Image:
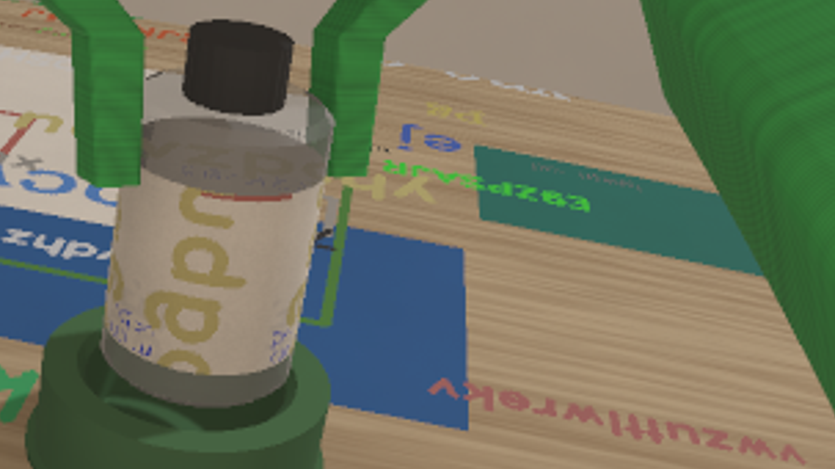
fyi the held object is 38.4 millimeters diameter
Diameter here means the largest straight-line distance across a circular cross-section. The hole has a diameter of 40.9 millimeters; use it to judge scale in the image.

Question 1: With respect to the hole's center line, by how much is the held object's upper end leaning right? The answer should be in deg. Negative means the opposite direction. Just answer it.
0

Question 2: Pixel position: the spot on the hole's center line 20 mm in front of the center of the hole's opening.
(200, 280)

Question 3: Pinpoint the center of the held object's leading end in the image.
(194, 360)

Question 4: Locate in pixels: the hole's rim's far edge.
(195, 321)

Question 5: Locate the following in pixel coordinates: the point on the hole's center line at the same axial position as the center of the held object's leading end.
(188, 362)

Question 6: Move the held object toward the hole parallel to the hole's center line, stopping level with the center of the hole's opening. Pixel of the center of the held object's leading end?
(193, 367)

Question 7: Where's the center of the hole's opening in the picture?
(187, 369)

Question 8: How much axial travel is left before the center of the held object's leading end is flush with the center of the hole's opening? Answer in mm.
1.5 mm

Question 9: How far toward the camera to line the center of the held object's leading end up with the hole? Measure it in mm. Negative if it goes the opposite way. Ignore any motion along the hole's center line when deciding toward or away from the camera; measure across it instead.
1.2
